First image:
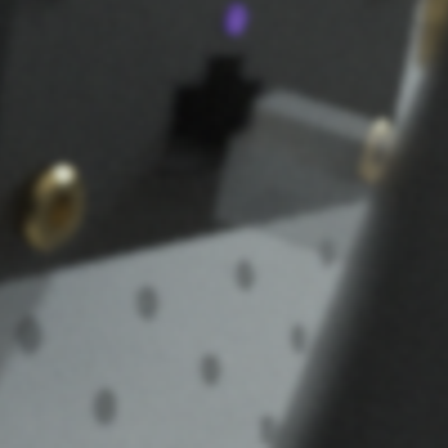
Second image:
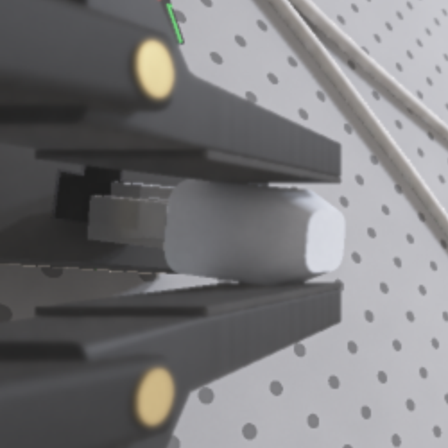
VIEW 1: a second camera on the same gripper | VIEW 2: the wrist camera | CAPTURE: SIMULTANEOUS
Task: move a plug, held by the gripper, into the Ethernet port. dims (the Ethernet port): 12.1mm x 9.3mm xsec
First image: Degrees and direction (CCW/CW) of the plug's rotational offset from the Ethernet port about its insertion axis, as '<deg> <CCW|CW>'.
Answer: 6 CCW
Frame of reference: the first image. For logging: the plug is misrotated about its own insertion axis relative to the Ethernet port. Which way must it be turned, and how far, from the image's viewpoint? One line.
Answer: clockwise 6 degrees
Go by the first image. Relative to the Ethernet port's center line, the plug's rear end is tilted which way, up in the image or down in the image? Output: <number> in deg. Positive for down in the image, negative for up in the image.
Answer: +2
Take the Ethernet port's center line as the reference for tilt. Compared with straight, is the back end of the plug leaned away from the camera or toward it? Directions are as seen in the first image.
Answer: Away from the camera
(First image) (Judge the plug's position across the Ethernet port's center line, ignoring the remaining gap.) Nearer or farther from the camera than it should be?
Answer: farther
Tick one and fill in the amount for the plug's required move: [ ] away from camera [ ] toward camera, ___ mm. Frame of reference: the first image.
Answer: Toward camera, 3 mm
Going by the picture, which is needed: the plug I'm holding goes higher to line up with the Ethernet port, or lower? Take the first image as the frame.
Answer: higher
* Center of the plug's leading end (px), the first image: [252, 159]
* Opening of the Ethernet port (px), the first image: [214, 123]
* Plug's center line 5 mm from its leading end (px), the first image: [308, 179]
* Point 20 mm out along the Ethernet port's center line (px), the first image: [432, 192]
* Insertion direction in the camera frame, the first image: [-0.90, -0.28, 0.34]
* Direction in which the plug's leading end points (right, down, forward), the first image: [-0.94, -0.32, 0.15]
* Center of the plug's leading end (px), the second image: [122, 217]
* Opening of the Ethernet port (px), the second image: [99, 200]
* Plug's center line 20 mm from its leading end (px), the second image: [228, 229]
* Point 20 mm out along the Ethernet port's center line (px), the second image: [184, 198]
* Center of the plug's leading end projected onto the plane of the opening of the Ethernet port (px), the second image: [111, 217]
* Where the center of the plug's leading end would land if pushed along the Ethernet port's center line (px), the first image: [225, 150]
